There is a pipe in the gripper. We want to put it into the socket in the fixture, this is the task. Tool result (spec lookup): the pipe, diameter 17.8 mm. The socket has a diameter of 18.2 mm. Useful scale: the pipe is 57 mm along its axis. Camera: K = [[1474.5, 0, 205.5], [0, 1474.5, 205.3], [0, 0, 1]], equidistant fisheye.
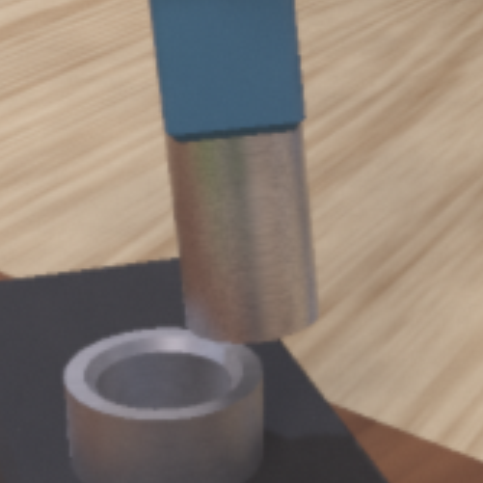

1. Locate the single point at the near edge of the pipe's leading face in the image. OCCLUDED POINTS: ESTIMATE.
(255, 342)
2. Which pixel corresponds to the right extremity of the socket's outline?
(231, 369)
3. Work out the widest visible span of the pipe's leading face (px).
133 px
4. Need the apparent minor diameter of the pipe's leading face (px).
49 px
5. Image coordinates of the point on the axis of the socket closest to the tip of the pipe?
(161, 329)
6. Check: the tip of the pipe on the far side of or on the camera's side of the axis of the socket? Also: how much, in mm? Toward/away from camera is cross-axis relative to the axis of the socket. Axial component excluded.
far side, 3.0 mm
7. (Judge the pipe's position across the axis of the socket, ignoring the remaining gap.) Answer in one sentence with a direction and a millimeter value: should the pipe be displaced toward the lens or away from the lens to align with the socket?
It should be displaced 3.0 mm toward the lens.
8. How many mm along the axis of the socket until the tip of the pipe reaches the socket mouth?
6.3 mm
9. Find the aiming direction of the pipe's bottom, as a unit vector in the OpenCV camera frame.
[0.11, 0.95, 0.29]
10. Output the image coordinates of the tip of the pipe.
(253, 317)
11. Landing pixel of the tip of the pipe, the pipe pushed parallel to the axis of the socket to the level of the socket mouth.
(253, 359)
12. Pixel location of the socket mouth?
(163, 371)
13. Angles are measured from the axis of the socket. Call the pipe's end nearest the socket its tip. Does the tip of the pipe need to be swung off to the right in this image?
No.
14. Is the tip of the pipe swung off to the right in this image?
Yes.
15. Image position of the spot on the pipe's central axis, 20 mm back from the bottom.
(238, 173)
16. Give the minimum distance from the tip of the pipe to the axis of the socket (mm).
12.5 mm
